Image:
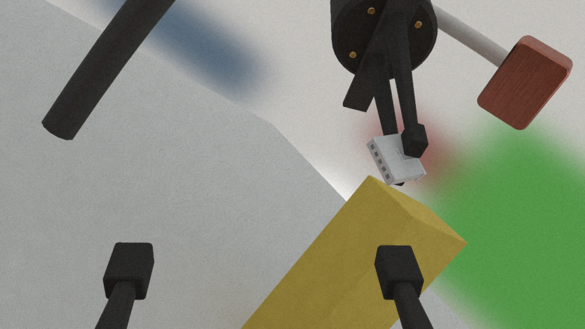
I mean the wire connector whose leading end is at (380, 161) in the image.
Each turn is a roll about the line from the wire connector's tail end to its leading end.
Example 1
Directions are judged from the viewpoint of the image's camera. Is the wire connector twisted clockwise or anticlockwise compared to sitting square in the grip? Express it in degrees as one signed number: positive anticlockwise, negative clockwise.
-16
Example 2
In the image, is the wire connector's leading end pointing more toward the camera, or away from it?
Toward
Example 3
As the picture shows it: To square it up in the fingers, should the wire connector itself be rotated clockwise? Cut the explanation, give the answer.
No
